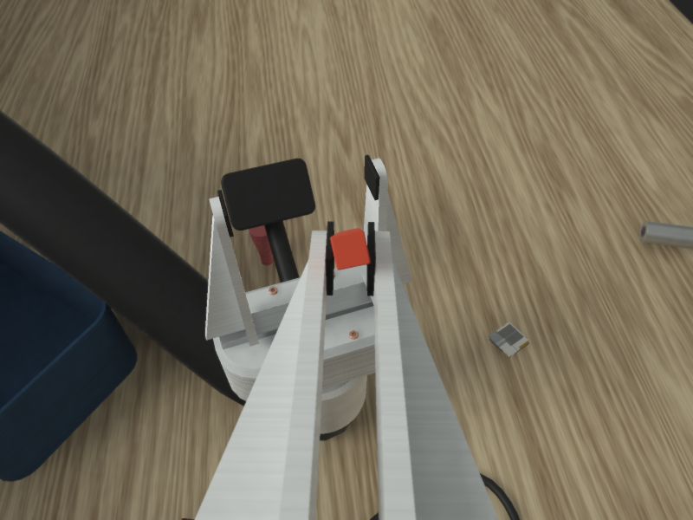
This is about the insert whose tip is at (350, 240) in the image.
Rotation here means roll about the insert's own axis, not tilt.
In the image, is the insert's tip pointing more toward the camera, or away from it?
Away
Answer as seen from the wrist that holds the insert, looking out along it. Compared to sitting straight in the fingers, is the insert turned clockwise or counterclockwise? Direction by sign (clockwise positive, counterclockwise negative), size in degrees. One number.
-12.4
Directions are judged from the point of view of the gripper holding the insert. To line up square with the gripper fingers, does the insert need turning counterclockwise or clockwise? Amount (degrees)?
12.4° clockwise
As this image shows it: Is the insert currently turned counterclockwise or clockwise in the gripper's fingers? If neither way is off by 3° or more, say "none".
Counterclockwise
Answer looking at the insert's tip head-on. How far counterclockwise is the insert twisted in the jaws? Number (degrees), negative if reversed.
-12.4
